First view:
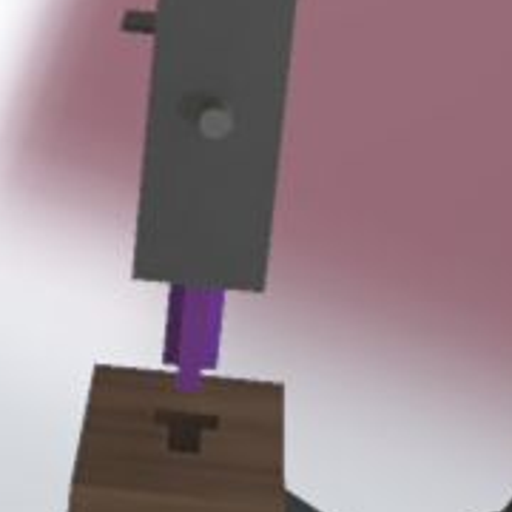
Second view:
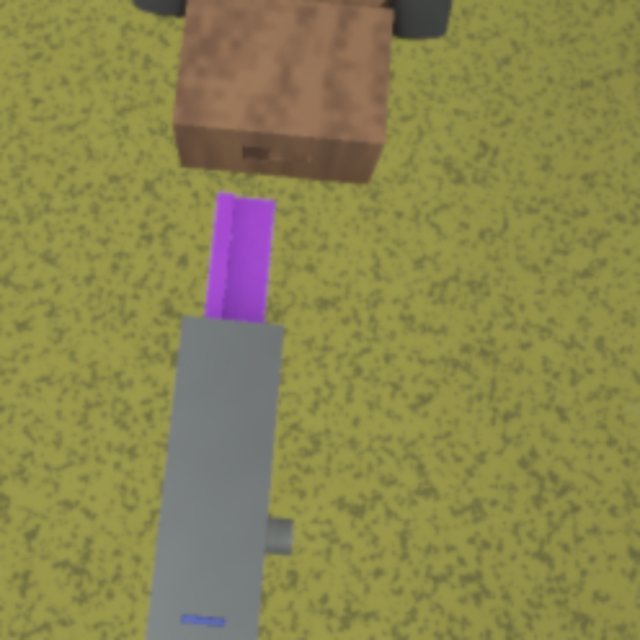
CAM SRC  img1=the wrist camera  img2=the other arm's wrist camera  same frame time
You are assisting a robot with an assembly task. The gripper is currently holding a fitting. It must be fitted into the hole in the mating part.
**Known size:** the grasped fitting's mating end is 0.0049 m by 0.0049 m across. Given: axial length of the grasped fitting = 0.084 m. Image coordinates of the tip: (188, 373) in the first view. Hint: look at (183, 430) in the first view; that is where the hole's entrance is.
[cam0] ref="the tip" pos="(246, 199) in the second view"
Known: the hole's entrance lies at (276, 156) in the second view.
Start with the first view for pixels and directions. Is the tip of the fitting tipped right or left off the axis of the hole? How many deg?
0°

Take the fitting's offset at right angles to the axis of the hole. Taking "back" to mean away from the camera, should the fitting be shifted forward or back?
forward

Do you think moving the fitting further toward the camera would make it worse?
No

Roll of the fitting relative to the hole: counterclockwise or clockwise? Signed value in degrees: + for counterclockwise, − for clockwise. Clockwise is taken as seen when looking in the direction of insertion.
0

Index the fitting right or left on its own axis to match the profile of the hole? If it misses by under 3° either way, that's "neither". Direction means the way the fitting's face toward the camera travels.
neither
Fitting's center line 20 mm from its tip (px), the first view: (210, 160)
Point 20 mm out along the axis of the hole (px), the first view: (205, 215)
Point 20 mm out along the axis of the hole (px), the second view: (253, 398)
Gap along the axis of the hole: 4.0 mm
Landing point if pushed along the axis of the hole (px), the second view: (251, 154)
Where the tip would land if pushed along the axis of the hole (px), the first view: (184, 415)
